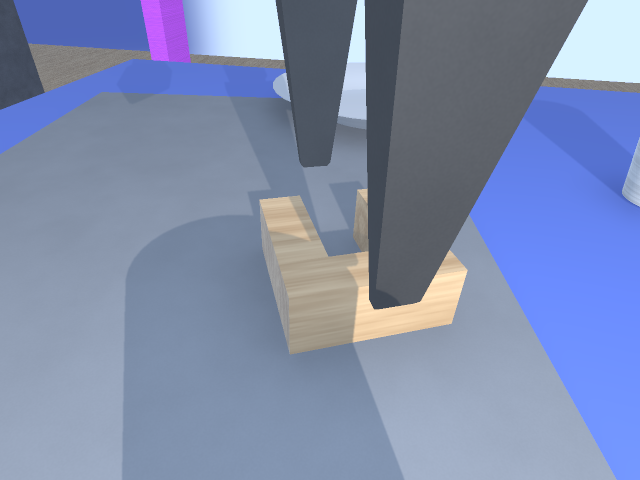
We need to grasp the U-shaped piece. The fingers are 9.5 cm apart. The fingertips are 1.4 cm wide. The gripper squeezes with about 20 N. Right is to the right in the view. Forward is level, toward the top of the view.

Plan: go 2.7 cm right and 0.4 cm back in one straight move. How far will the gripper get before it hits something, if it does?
All the way
